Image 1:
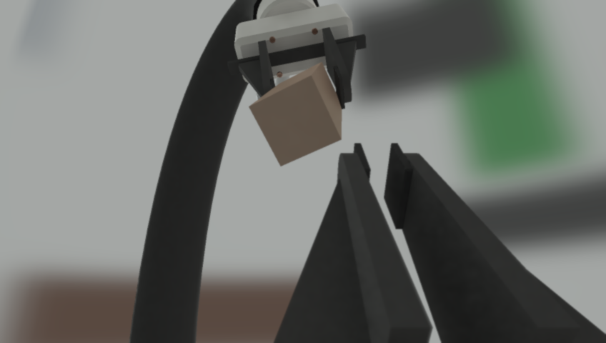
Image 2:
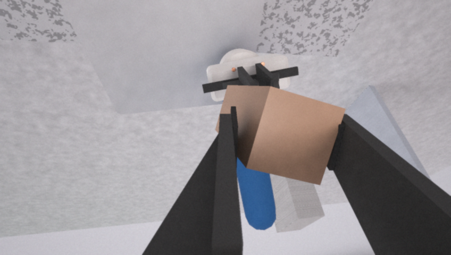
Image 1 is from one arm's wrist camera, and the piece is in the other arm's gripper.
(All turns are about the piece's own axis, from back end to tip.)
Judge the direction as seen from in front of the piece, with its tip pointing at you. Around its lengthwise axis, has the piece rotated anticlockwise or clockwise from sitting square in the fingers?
anticlockwise
